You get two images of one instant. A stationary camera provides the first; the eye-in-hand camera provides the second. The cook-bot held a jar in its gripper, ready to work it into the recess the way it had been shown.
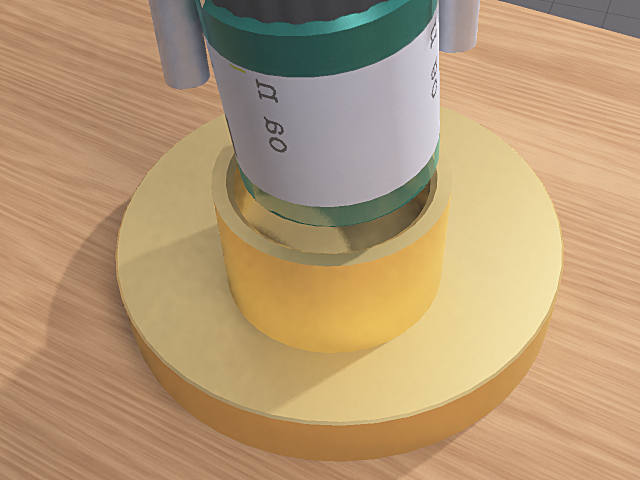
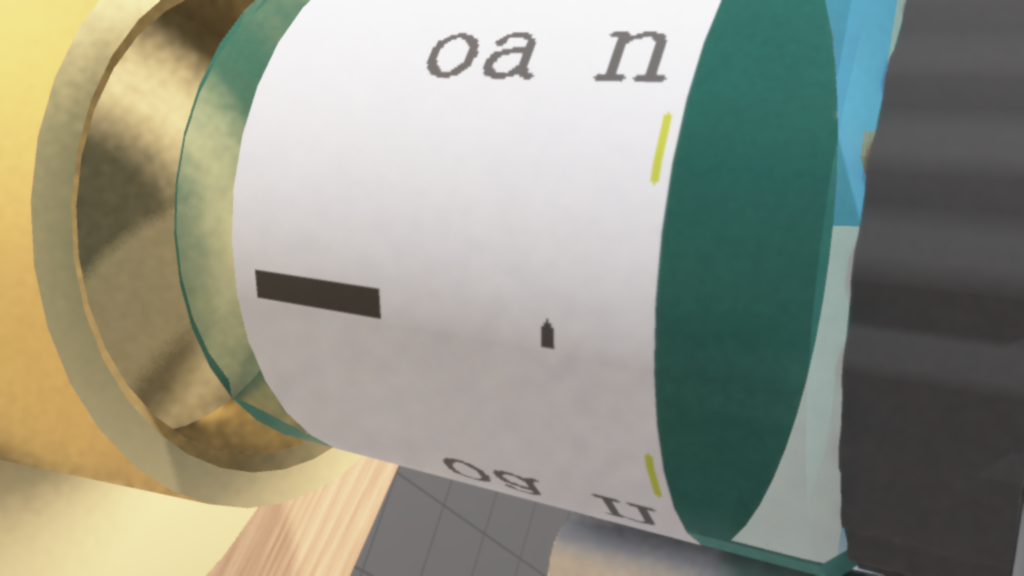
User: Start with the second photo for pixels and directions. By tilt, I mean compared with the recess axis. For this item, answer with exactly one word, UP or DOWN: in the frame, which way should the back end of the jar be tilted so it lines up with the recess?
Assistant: UP

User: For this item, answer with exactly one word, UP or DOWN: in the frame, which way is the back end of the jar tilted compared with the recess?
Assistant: DOWN

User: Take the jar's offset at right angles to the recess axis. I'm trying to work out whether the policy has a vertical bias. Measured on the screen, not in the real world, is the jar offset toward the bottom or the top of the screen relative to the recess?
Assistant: Top

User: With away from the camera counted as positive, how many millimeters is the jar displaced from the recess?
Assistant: 1.5 mm
